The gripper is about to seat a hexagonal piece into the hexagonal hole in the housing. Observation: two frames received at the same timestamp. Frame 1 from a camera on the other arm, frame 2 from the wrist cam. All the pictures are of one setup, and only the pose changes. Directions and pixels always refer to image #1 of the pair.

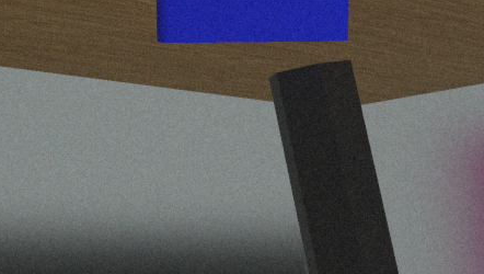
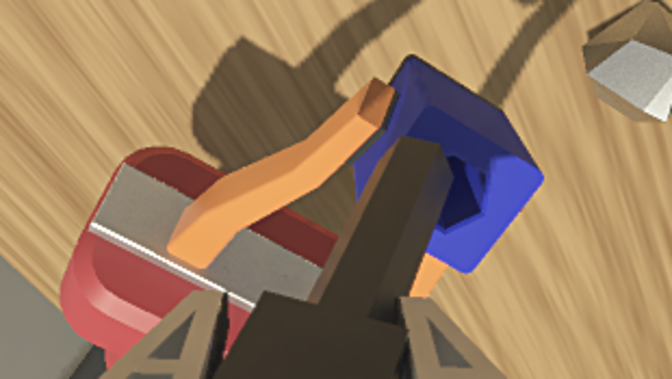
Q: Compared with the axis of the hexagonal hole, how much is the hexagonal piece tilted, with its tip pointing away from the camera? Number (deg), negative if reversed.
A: 17

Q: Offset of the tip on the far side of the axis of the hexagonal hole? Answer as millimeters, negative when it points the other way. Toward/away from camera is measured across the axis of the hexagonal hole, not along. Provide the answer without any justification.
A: 4.1

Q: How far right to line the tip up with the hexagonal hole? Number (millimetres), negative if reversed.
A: -9.5
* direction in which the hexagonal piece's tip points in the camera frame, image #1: [-0.18, -0.97, 0.19]

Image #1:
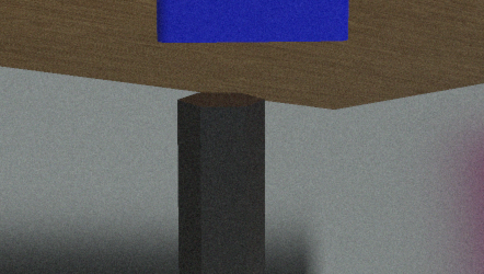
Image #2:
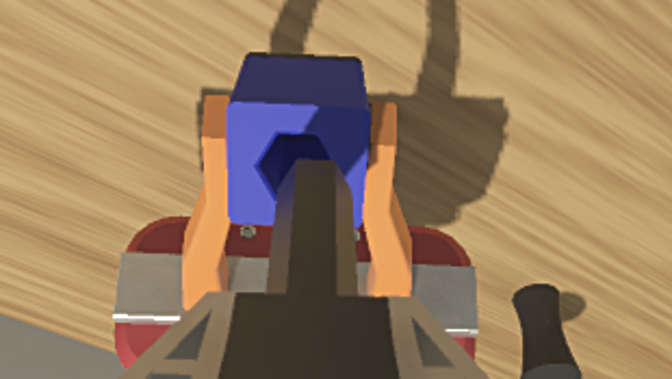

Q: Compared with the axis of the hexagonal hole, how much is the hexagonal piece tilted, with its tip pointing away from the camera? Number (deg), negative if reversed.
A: 3

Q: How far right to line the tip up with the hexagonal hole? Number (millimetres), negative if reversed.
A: 3.5
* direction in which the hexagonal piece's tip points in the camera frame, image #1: [-0.01, -1.00, -0.08]

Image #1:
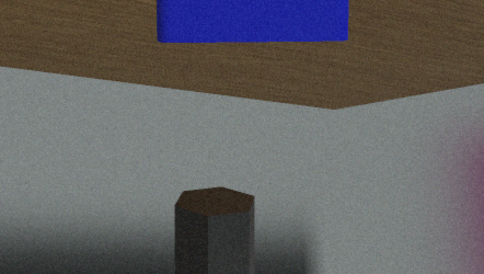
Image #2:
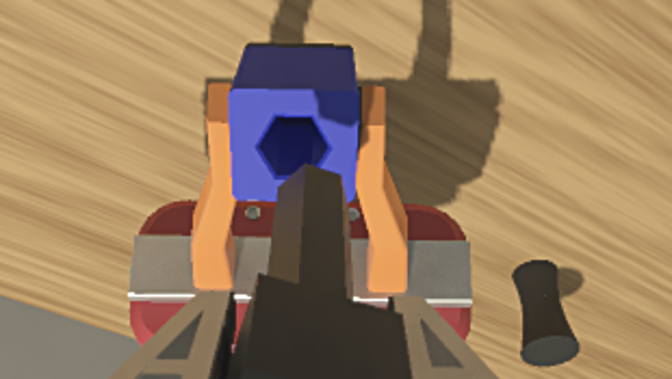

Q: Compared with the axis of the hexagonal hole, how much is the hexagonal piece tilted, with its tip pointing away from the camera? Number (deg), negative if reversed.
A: 0

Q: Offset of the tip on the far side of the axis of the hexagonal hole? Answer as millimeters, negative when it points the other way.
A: 0.5

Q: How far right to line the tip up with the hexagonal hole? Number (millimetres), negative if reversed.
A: 4.4
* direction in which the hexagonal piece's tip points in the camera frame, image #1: [-0.01, -0.99, -0.13]
